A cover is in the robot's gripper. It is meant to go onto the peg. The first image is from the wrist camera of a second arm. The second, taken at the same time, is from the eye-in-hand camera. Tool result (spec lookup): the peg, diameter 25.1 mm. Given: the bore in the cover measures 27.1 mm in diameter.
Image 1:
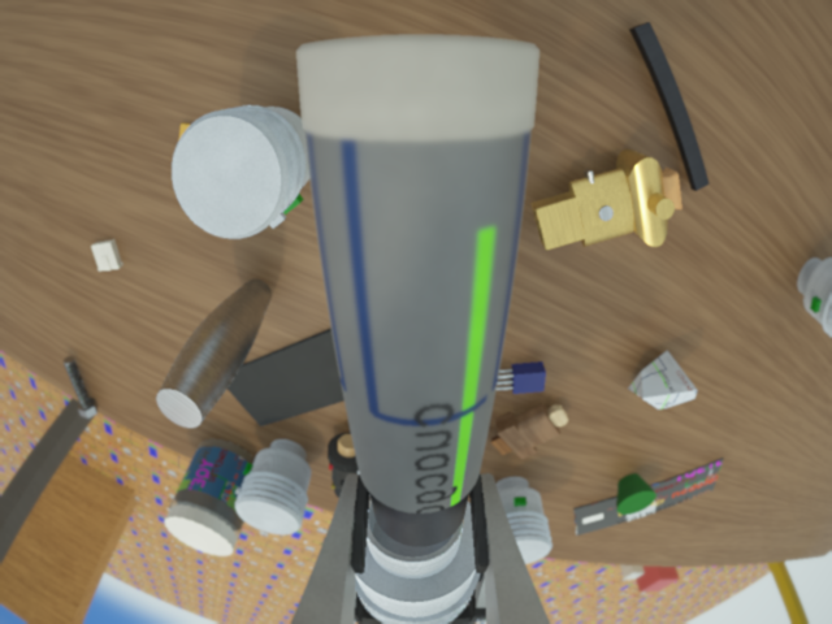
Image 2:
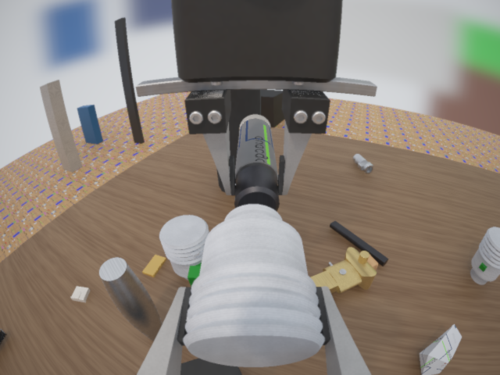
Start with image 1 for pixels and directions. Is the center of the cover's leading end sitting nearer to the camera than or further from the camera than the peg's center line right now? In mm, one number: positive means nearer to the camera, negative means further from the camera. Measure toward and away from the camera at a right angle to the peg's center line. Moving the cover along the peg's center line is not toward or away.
-3.1

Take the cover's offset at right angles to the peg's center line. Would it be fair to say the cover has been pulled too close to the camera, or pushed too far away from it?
pushed

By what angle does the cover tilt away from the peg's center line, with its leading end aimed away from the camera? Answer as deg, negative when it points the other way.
0

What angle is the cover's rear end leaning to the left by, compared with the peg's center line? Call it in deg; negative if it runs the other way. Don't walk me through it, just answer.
0
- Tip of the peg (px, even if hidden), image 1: (419, 508)
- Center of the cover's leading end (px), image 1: (413, 516)
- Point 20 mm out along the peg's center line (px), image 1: (419, 535)
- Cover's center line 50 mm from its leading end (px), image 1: (414, 566)
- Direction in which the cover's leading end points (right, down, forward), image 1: [0.00, -0.80, -0.60]
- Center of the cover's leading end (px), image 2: (253, 226)
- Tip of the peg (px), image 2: (257, 206)
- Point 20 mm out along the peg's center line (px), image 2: (257, 233)
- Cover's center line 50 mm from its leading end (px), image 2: (253, 315)
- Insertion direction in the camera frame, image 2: [0.00, -0.61, 0.79]
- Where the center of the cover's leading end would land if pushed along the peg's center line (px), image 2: (253, 211)
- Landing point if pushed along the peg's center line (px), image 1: (412, 498)
